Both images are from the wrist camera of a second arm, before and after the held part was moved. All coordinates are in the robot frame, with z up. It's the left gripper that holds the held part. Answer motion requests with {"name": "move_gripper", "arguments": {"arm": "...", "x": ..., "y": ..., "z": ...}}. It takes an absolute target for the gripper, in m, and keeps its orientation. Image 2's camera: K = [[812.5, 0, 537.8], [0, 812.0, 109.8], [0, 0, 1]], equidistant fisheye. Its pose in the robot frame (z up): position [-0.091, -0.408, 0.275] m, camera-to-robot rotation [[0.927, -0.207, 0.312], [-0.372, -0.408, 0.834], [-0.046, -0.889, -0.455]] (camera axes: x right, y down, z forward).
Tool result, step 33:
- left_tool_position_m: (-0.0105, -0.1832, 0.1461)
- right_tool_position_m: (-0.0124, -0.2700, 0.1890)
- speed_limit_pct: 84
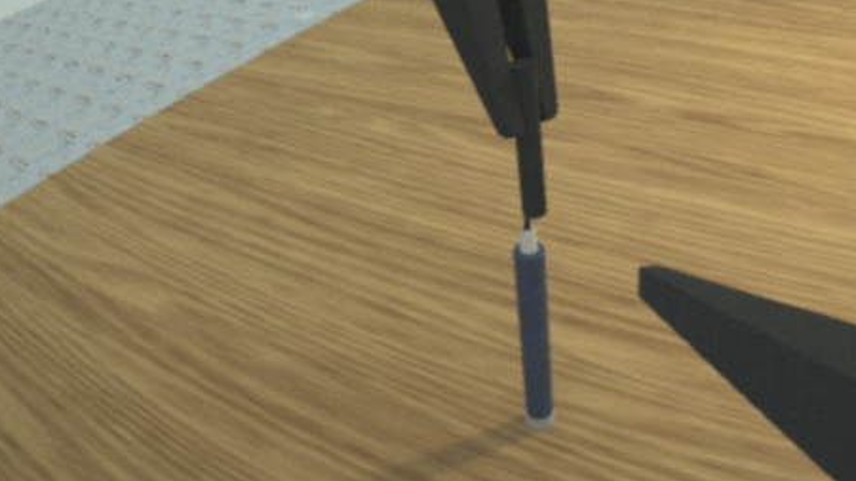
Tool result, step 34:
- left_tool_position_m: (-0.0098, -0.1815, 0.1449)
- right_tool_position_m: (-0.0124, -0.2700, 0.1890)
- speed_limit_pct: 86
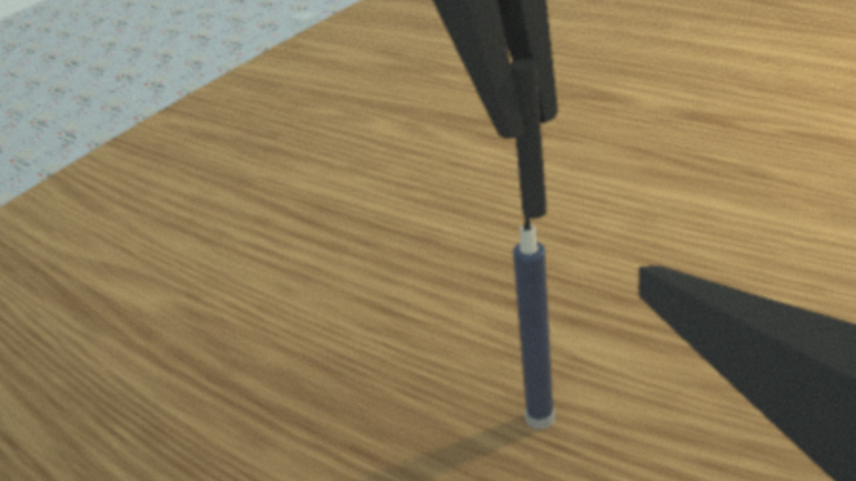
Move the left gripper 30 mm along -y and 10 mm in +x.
{"name": "move_gripper", "arguments": {"arm": "left", "x": 0.0002, "y": -0.2115, "z": 0.1449}}

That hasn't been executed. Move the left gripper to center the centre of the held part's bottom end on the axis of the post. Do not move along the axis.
{"name": "move_gripper", "arguments": {"arm": "left", "x": -0.0129, "y": -0.1813, "z": 0.1449}}
